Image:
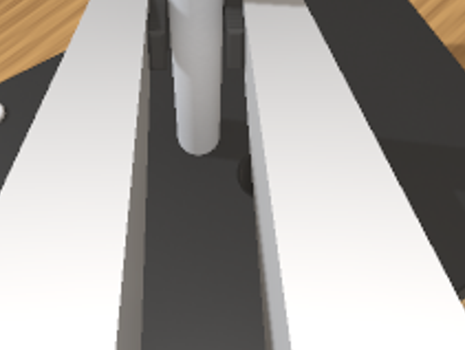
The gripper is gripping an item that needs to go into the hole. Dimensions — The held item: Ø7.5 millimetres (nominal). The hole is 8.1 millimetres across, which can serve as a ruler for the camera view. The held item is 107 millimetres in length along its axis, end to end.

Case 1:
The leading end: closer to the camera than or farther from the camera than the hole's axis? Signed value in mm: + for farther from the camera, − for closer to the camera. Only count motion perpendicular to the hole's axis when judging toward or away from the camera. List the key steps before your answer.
Leading end at [198, 135], hole at [263, 174]
Gap along the axis ≈ 0.1 mm
Pushed straight in, it lands at [198, 135]
Its miss has a component of 34.4 px farther from the camera
Scale that way ≈ 5.34 px/mm
Offset = 34.4 / 5.34 = 6.4 mm
=> 6.4

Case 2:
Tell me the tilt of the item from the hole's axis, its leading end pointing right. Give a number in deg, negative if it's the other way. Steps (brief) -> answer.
Leading end at [198, 135]
30 mm back along its center line: [196, 62]
If it were straight, that would be at [196, 62]
The difference has a component of 0.0 px left
At about 6.51 px/mm, that's 0.0 / 6.51 = 0.0 mm
Its rear end leans asin(0.0 / 30) = 0° that way
=> 0
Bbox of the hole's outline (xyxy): [240, 152, 285, 196]
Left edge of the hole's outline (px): [240, 172]
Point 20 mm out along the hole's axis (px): [269, 131]
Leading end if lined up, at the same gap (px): [263, 173]
